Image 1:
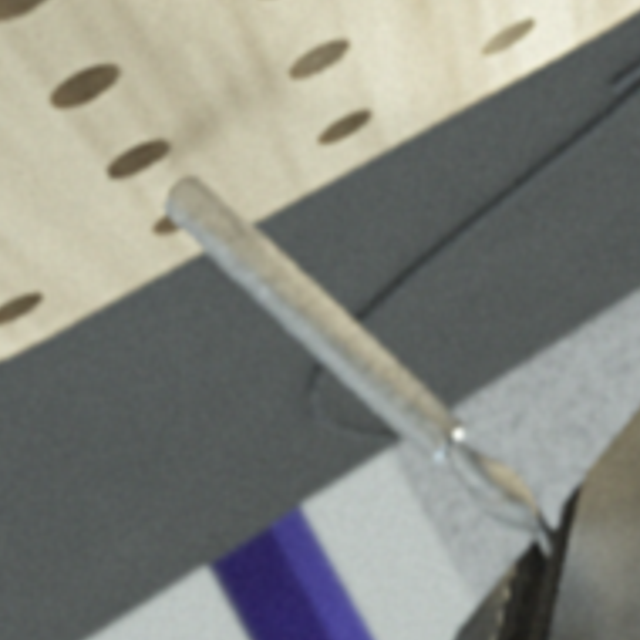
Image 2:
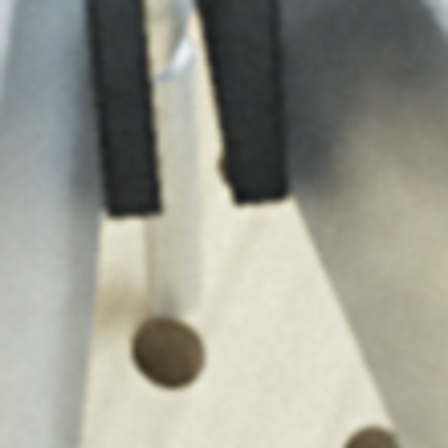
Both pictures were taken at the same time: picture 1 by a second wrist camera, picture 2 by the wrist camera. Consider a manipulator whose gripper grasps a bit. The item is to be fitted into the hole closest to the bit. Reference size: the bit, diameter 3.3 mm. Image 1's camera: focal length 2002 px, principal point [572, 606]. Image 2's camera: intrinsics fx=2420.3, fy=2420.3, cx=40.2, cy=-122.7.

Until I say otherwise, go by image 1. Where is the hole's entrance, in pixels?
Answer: [138, 159]

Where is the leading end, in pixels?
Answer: [178, 191]

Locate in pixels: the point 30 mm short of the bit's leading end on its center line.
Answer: [505, 498]

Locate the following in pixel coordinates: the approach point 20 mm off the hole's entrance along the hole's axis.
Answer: [285, 424]

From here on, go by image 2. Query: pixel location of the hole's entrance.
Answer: [168, 352]

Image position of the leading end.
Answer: [175, 294]

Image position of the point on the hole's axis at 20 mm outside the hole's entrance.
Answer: [271, 206]

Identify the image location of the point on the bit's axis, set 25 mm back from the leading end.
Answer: [162, 53]

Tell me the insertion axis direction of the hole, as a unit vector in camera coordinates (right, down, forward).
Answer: [-0.22, 0.53, 0.82]

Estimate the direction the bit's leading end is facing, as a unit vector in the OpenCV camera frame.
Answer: [0.07, 0.61, 0.79]

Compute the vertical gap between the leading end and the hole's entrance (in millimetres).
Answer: 2.3 mm

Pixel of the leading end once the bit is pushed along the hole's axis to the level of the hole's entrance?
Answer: [164, 310]

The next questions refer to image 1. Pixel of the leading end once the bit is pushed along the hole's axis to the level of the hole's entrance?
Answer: [162, 161]

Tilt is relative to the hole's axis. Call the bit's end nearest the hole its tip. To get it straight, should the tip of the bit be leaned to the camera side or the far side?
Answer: Lean it 3° to the camera side.

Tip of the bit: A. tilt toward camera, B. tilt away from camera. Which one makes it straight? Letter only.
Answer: A

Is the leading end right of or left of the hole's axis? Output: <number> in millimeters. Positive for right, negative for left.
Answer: 1.3

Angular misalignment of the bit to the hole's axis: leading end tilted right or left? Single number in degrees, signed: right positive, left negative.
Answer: -17

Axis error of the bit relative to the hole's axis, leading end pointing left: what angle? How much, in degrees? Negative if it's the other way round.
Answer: 17

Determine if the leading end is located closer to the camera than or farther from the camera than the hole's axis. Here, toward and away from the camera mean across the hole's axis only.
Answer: farther

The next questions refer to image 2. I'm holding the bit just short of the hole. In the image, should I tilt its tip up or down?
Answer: Up

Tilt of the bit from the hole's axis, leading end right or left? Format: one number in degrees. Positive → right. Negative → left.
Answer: 16

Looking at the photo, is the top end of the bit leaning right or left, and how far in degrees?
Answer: Left, 16°
